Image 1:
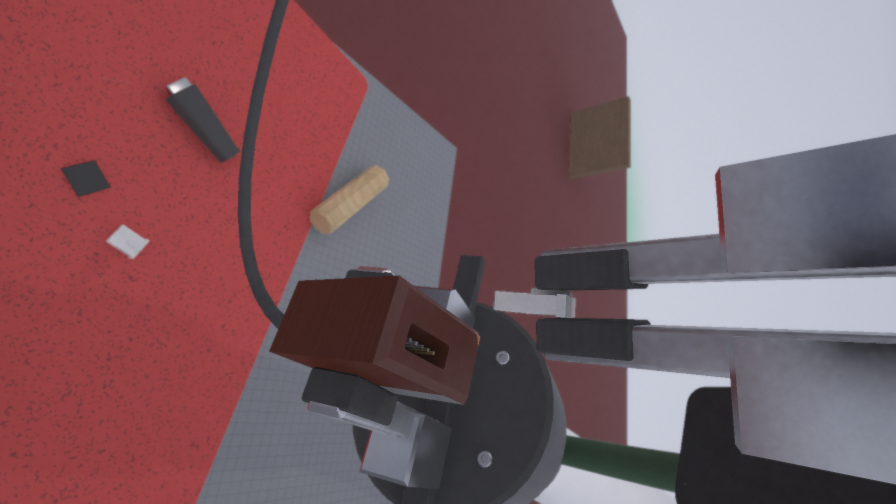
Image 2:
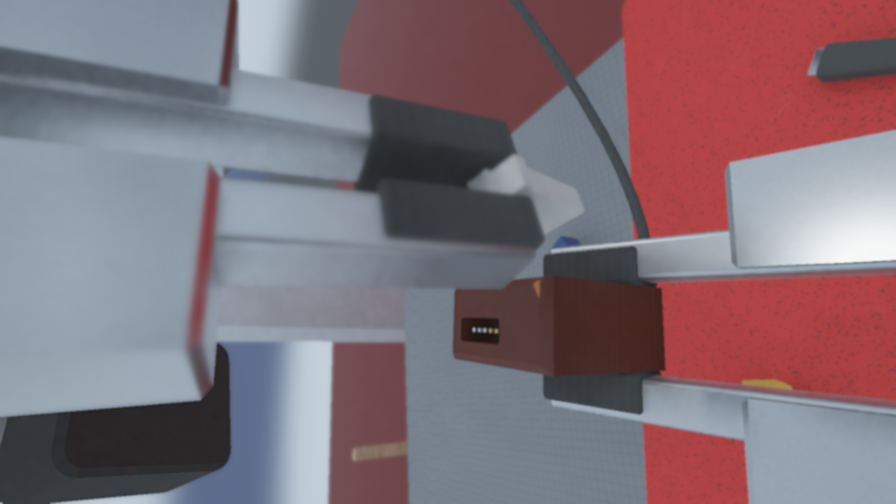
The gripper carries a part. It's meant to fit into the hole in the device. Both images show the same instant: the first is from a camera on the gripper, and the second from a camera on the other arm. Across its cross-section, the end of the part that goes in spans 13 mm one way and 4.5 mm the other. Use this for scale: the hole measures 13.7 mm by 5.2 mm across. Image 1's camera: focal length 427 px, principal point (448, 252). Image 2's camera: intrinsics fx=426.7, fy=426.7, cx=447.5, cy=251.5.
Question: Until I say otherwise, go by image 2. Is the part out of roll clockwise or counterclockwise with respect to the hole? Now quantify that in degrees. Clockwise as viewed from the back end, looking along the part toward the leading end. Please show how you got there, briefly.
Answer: Across its leading end, its midline runs from (544, 207) to (552, 231)
Matched to the hole, that would run from (548, 206) to (548, 232)
So it's rolled about 20° counterclockwise
Final answer: Counterclockwise, 20°

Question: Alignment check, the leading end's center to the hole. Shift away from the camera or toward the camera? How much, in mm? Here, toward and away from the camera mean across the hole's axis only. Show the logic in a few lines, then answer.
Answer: Image 2: leading end at (548, 219), hole at (478, 330)
Image 1: leading end at (501, 301), hole at (428, 347)
Let g be the gap along the axis, d the offset away from image 2's camera, and s the offset downward in image 2
s ≈ -21.7 mm
In image 2 it looks -11.5 mm out along the axis: 0.82 g + 0.57 d + 0.09 s = -11.5
In image 1 it looks 17.3 mm out along the axis: 0.79 g - 0.56 d - 0.24 s = 17.3
Solving: g = 1.7 mm, d = -19.2 mm
Final answer: Away, 19.2 mm

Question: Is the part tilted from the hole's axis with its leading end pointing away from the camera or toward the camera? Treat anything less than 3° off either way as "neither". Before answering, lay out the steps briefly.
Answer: Leading end at (548, 219)
10 mm back along its center line: (510, 207)
If it were straight, that would be at (501, 209)
The difference has a component of 8.3 px toward the camera
At about 4.09 px/mm, that's 8.3 / 4.09 = 2.0 mm
Its back end leans asin(2.0 / 10) = 12° that way, so its leading end points away from the camera
Final answer: Away

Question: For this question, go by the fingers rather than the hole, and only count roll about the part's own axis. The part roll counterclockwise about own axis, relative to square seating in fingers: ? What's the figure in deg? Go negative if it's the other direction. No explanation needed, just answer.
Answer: -3
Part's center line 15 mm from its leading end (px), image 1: (562, 306)
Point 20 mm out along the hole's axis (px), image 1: (520, 354)
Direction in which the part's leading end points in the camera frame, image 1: [-0.91, -0.03, 0.42]
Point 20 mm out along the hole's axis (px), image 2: (389, 328)
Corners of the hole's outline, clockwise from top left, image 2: (461, 317), (499, 317), (499, 345), (460, 341)
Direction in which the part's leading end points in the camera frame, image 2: [0.73, 0.13, 0.67]
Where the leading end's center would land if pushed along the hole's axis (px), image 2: (555, 220)
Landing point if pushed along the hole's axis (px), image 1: (495, 301)

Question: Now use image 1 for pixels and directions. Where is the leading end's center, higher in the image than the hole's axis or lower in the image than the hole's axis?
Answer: Higher

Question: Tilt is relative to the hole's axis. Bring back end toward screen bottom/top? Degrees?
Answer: Toward screen top, 4°

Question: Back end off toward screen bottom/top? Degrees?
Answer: Toward screen bottom, 4°
